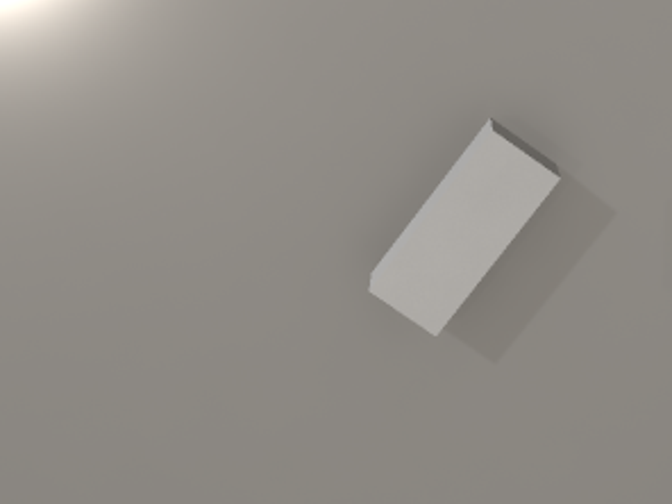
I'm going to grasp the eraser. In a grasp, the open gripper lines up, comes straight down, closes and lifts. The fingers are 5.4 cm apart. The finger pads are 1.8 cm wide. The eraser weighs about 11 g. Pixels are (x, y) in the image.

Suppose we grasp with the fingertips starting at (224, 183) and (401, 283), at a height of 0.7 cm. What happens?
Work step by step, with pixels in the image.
Way in: a finger hits the eraser at (442, 274).
Answer: A finger hits the eraser on the way in.
